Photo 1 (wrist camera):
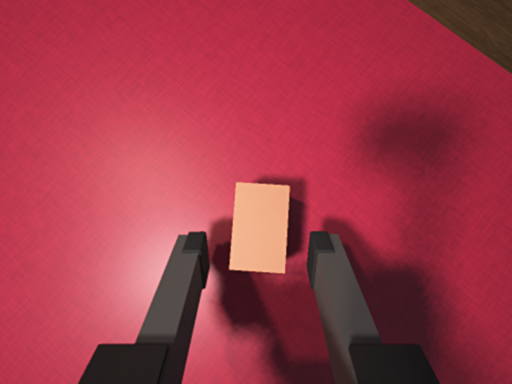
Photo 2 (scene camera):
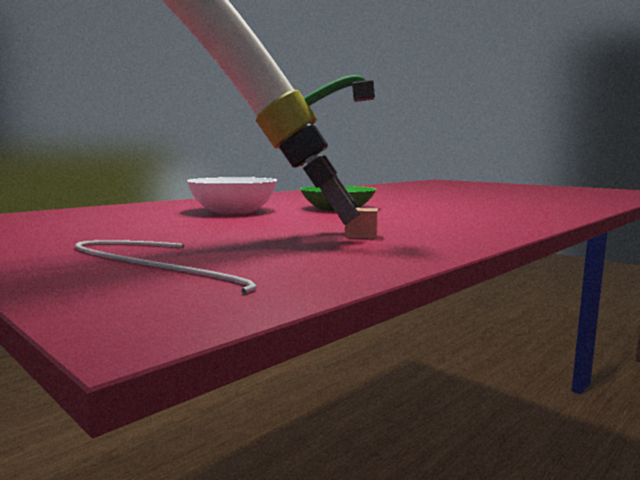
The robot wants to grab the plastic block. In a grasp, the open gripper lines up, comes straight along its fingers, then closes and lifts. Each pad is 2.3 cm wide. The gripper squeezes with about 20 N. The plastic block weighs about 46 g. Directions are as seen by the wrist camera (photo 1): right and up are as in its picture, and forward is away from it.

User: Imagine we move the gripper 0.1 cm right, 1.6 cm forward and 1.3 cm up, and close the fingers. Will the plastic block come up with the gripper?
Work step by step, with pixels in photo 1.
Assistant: Open fingertips: (214, 223) and (304, 223)
Their height above the table: 1.4 cm
Way in: clear.
The fingers overlap it by 3.5 cm from their tips.
Width at the pads: 2.9 cm
Once gripped, the pads press on it head-on.
Weight: about 46 g
Center of mass: (259, 226)
The pads can hold that.
Answer: Yes
